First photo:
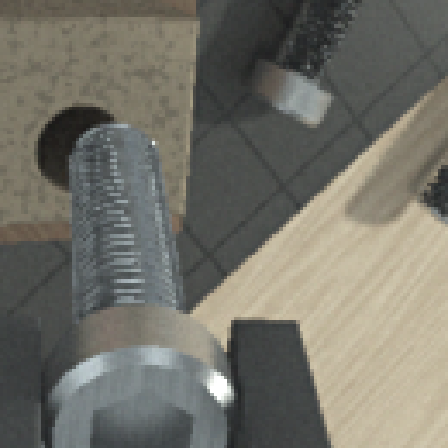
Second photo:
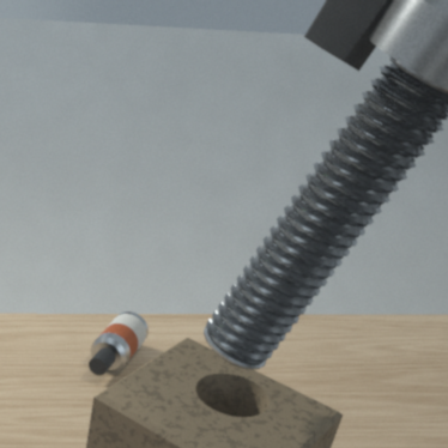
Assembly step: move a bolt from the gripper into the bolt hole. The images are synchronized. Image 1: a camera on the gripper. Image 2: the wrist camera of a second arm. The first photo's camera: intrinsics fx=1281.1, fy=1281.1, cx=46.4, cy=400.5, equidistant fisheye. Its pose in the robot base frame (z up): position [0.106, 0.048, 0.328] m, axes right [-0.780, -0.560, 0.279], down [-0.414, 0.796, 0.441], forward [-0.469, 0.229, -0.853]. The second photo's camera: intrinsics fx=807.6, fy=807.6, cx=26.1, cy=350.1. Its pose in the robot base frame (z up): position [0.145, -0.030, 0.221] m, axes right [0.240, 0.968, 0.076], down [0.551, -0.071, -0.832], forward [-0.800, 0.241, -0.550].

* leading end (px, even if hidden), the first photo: x=114, y=161
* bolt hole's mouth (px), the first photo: x=80, y=149
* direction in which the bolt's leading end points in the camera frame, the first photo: [0.00, -0.59, 0.81]
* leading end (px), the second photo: x=232, y=347
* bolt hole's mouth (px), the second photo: x=232, y=394
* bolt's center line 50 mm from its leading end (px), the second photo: x=371, y=153
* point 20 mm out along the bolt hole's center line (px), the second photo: x=252, y=321
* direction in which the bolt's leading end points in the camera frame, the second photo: [-0.38, 0.73, 0.56]
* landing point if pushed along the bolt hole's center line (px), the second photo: x=221, y=391
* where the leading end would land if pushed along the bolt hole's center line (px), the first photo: x=92, y=143
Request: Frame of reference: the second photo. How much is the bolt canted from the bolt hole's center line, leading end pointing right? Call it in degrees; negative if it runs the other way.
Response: -18
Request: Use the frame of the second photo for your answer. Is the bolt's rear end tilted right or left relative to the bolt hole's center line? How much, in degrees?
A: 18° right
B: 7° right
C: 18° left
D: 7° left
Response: A
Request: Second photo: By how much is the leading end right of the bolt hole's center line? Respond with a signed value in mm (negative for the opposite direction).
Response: -2.5
